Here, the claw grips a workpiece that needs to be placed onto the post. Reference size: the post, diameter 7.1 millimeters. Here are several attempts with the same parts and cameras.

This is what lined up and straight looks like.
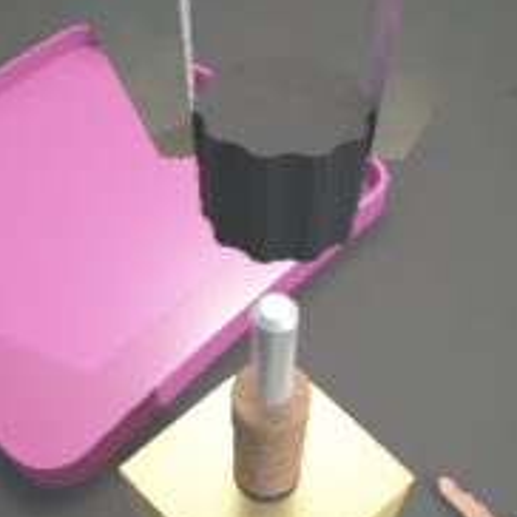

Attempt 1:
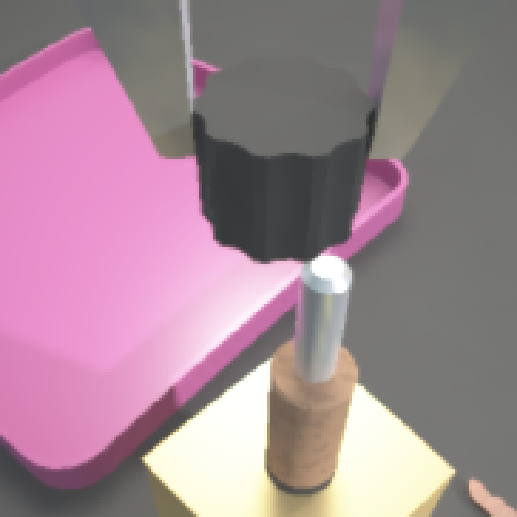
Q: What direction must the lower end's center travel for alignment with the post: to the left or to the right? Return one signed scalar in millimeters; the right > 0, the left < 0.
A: 6.7
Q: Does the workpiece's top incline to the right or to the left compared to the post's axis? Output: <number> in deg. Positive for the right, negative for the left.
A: 0
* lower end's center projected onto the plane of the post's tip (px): [277, 265]

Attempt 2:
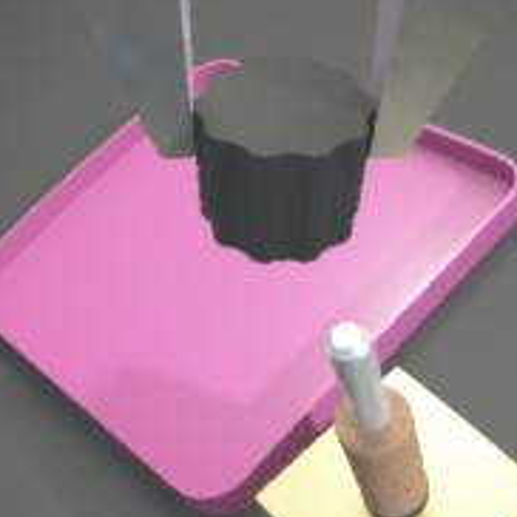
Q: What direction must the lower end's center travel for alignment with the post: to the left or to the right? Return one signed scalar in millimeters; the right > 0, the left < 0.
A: 2.2
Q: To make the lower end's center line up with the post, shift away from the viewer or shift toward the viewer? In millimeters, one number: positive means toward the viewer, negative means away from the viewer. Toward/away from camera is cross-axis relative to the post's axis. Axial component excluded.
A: 2.6
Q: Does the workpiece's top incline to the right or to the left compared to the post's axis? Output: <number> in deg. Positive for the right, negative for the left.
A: 17
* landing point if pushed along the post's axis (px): [326, 327]

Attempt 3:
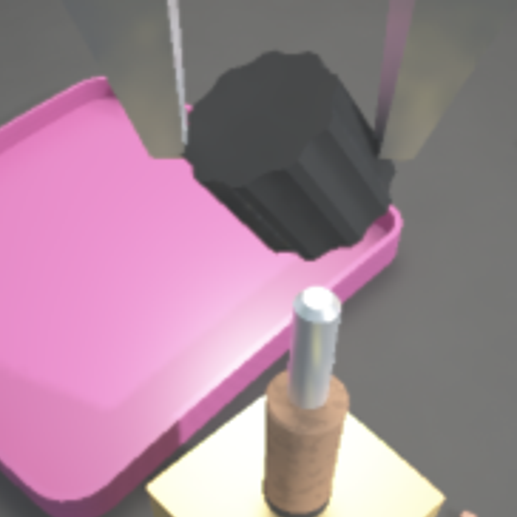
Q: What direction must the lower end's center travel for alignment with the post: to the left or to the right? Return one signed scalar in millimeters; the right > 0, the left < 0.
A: 0.7
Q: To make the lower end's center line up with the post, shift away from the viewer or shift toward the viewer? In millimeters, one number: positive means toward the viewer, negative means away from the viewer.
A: -2.1
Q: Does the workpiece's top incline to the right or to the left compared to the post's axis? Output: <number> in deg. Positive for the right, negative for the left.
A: -27
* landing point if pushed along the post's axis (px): [311, 307]
